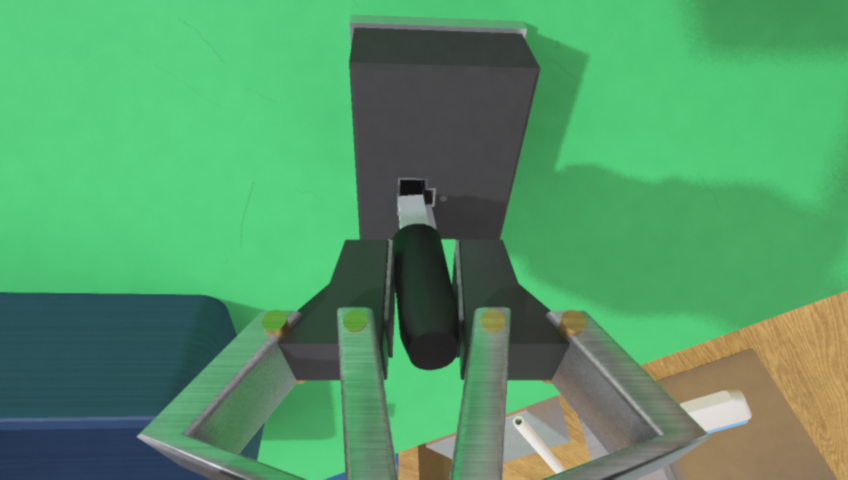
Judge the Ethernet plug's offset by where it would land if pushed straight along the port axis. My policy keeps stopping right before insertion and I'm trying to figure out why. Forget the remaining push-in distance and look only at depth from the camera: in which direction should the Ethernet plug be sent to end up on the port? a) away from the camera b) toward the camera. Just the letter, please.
b
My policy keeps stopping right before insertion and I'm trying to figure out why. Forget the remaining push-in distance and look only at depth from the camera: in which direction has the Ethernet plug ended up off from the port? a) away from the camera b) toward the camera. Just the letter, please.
a
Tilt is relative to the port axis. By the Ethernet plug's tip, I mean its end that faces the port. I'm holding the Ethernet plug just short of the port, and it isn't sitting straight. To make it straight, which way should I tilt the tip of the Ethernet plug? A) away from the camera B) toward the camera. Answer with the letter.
B
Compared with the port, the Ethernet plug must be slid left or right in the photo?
Right
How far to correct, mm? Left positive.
-0.6 mm
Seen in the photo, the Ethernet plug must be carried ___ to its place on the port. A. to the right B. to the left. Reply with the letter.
A
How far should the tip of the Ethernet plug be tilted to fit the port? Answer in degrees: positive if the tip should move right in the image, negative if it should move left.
+4°
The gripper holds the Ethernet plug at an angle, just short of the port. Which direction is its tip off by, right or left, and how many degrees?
Left, 4 degrees
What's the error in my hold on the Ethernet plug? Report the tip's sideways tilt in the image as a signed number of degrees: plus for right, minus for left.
-4°
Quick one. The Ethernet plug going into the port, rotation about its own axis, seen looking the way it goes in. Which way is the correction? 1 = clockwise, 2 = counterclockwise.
1
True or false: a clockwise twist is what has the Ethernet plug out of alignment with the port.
False
